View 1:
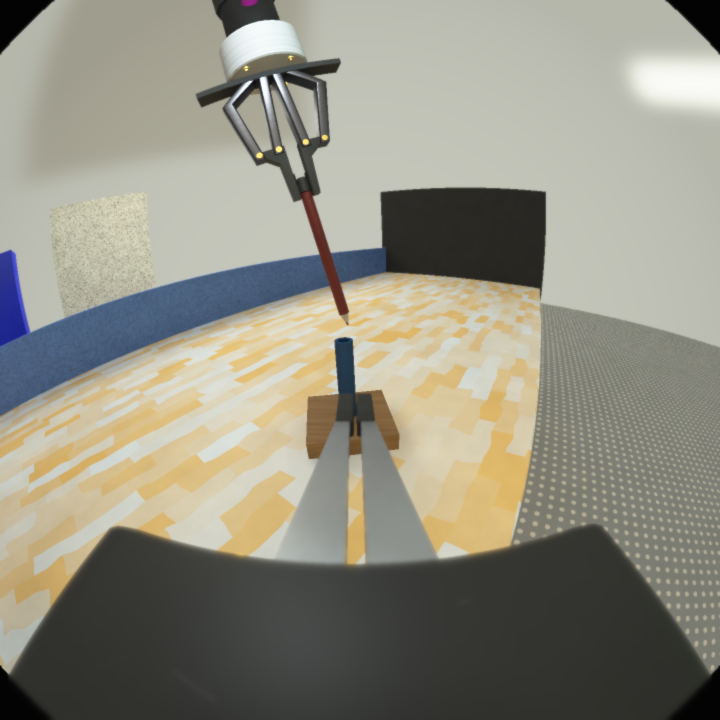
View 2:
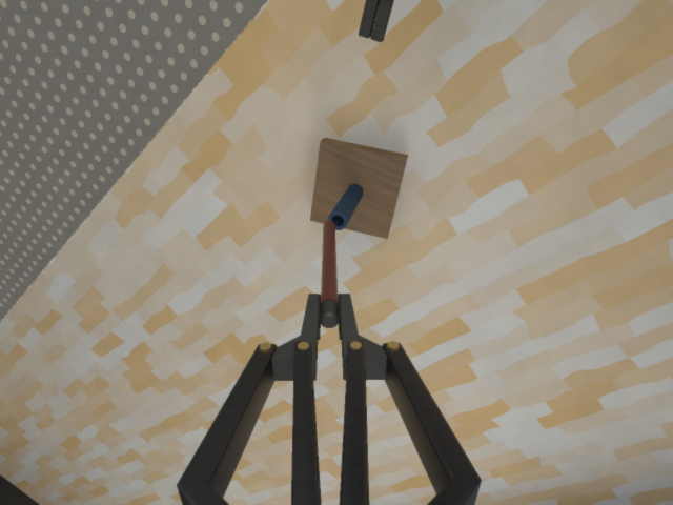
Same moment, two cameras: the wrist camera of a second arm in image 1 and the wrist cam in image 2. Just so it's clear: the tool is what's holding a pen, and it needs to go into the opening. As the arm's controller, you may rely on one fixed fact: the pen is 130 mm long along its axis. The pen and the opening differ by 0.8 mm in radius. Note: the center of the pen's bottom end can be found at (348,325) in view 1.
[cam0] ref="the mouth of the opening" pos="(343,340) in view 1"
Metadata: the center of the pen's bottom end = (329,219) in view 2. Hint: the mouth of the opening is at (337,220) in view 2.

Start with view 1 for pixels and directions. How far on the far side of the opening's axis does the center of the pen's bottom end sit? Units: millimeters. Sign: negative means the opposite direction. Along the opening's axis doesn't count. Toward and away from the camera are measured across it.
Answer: -5.8

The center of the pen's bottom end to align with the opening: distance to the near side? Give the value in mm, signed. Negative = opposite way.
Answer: -5.8

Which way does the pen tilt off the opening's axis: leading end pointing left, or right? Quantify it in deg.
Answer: 14° right

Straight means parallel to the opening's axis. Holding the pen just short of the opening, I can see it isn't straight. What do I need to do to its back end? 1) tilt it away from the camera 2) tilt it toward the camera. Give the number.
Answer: 1

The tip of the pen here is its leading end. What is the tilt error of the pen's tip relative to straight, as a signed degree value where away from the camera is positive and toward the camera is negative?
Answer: +3°

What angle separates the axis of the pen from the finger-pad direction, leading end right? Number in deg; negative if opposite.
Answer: 0

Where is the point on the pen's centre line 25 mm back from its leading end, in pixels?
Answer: (339,298)

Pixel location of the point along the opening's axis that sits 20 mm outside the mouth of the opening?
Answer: (342,318)

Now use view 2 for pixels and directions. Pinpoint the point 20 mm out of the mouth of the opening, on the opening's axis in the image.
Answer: (331,230)

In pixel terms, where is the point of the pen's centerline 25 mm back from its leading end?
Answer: (329,232)

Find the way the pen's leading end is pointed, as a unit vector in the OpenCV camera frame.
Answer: [-0.02, -0.45, 0.89]

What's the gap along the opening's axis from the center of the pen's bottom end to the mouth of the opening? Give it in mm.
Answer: 15.3 mm

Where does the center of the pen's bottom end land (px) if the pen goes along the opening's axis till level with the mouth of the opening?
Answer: (333,212)

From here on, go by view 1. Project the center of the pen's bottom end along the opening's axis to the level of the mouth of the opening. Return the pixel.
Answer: (349,342)
